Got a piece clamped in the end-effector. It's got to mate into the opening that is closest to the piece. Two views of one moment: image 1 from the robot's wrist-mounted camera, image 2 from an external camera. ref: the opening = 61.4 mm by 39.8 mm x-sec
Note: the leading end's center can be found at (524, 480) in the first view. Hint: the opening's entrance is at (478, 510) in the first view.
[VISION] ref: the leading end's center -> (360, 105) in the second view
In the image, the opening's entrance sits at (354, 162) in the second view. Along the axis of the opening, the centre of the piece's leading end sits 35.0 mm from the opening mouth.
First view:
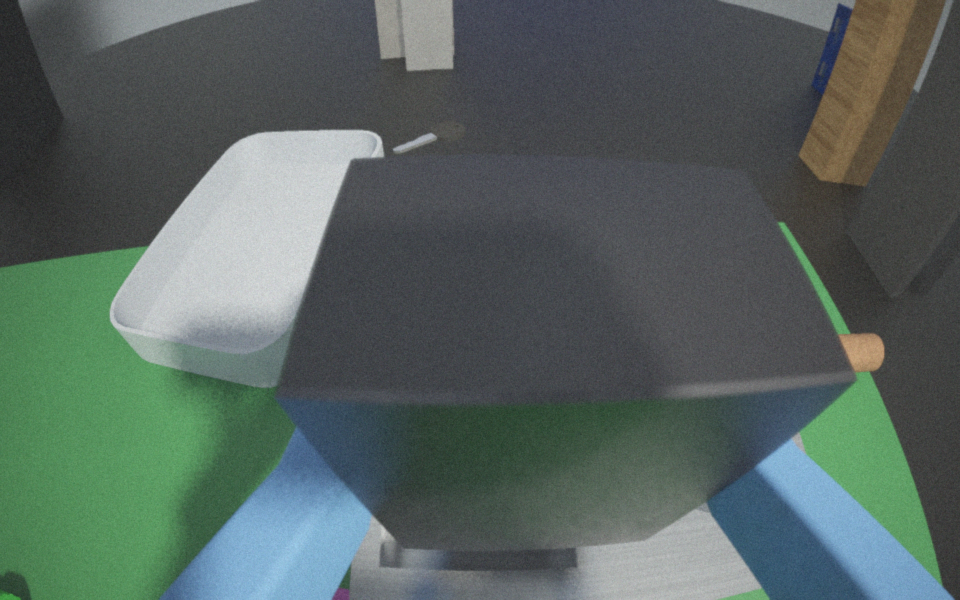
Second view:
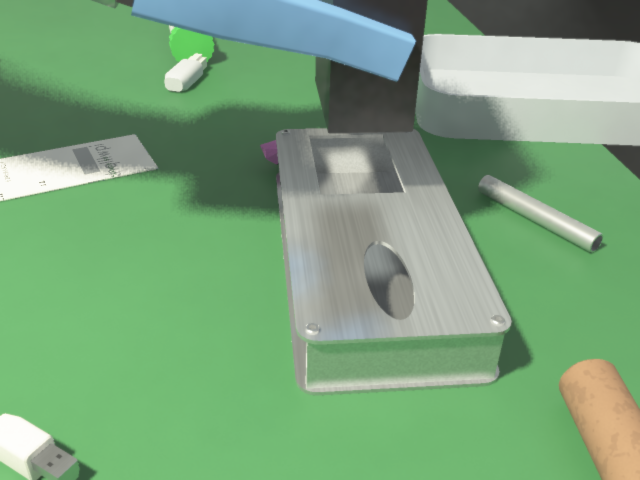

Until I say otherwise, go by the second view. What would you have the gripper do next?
Shift the piece 1.3 mm left and 11.5 mm away from the camera. Then guide it straight in.
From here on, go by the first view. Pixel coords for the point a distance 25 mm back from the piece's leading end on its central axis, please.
(534, 444)
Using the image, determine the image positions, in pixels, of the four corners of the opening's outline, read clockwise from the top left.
(388, 452), (568, 452), (577, 567), (378, 566)
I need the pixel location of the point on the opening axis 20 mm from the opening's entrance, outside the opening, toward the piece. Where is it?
(477, 494)
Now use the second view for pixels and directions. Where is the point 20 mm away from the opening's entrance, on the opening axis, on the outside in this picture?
(356, 125)
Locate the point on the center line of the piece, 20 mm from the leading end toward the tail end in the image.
(363, 63)
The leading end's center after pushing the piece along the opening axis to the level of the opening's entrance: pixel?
(356, 173)
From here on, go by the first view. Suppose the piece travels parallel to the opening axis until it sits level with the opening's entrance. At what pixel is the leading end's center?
(514, 512)
